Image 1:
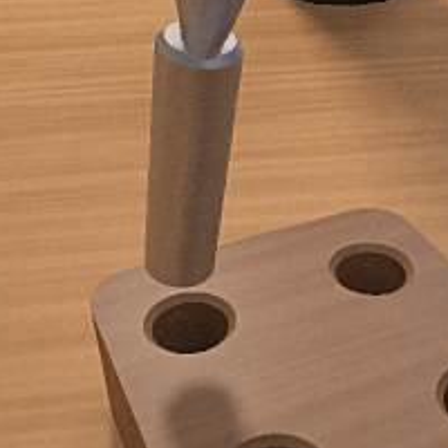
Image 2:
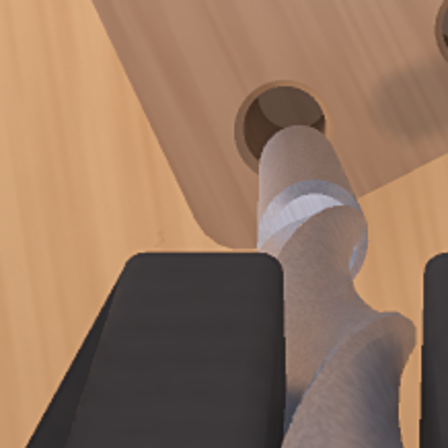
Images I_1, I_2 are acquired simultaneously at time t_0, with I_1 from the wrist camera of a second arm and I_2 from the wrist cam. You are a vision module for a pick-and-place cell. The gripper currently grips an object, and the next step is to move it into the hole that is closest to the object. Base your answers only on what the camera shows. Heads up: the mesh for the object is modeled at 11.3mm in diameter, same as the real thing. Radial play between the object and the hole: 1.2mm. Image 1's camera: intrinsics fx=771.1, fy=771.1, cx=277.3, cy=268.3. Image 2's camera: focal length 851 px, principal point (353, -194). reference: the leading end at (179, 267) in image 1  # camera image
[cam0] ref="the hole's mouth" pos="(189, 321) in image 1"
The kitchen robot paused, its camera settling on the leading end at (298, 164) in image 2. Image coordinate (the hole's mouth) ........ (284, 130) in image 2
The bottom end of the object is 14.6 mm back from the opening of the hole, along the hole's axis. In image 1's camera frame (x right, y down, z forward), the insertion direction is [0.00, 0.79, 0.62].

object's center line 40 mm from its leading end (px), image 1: (200, 42)
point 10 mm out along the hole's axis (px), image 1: (185, 277)
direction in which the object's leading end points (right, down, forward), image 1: [-0.15, 0.71, 0.69]
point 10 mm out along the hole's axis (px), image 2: (278, 151)
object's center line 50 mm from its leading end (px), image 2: (319, 271)
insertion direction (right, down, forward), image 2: [0.00, 0.06, 1.00]
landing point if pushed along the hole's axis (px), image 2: (303, 132)
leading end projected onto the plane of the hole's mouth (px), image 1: (185, 333)

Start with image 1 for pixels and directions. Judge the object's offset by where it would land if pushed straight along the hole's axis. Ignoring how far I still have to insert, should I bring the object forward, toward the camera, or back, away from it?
I should bring it back.

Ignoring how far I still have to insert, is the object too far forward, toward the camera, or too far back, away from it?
It's too far forward.

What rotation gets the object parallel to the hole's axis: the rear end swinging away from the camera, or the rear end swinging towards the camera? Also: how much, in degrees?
away, 8°

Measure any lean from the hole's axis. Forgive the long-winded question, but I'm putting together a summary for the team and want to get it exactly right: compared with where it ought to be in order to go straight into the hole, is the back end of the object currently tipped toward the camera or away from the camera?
Toward

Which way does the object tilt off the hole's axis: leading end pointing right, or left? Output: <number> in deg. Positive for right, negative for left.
-8

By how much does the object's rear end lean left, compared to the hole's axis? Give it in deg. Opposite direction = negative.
-8

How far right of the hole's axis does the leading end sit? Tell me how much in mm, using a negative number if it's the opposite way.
-0.9

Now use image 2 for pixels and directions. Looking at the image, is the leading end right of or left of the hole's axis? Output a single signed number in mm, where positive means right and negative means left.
+3.3
